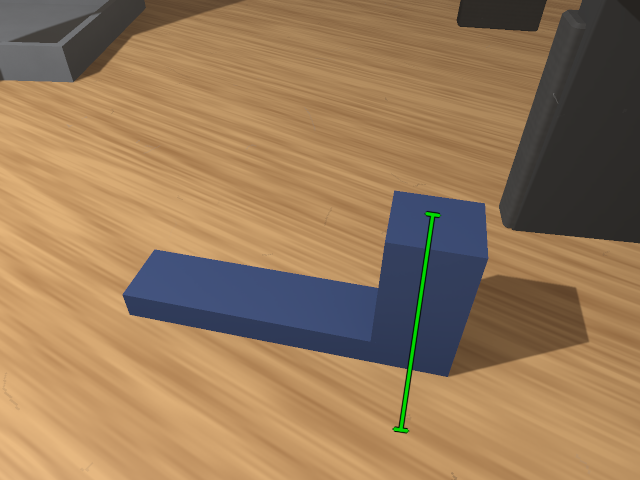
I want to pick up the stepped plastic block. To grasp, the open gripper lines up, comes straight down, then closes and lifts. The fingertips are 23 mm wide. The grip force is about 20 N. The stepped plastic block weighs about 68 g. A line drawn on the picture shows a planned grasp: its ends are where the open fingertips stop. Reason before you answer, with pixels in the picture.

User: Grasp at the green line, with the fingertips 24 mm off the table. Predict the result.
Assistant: Open fingertips: [400, 429] and [432, 214]
Way in: clear.
The fingers overlap it by 35 mm from their tips.
Width at the pads: 26 mm
Once gripped, the pads press on it head-on.
Weight: about 68 g
Center of mass: [349, 293], 25 mm horizontally from the middle of where it's gripped
The pads can hold that.
Answer: It's held firmly, and lifts cleanly.
